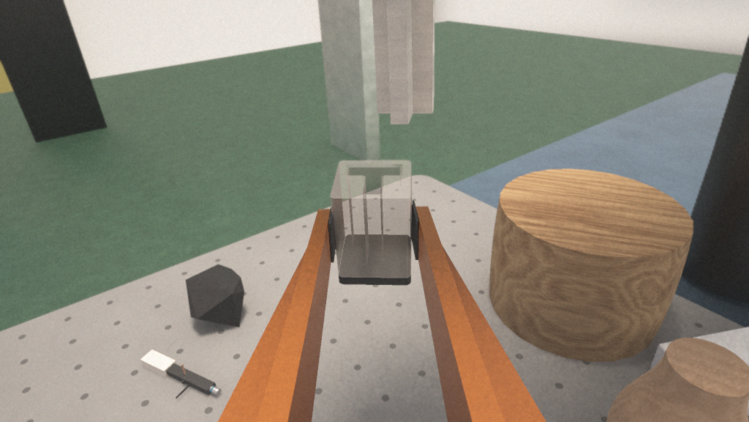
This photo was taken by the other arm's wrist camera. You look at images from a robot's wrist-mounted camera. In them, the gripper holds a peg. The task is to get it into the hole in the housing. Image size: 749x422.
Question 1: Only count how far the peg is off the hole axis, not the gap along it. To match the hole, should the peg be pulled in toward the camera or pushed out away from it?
Pulled in

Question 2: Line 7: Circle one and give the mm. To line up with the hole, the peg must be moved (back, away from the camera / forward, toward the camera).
Forward, toward the camera, 6 mm

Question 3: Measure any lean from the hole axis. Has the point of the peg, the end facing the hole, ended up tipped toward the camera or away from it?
Toward the camera

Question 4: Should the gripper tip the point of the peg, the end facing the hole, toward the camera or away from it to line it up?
Away from it

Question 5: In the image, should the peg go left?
Yes

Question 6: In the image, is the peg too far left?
No

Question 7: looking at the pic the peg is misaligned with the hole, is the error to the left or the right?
to the right
